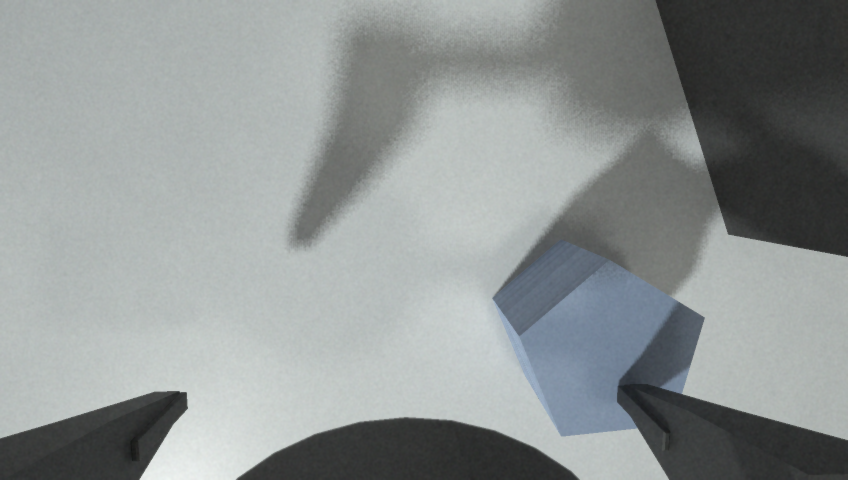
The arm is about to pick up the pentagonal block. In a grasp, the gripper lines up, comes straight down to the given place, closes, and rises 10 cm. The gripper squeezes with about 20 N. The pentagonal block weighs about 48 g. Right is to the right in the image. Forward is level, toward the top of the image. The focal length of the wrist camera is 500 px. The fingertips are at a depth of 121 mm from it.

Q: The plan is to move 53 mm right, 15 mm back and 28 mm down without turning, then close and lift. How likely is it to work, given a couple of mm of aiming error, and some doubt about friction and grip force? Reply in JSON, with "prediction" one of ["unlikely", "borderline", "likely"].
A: {"prediction": "borderline"}

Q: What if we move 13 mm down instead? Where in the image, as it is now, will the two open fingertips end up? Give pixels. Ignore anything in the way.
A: (209, 378) and (596, 372)

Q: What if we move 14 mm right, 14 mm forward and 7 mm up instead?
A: (234, 352) and (690, 347)

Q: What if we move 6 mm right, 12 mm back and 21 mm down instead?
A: (243, 408) and (604, 402)
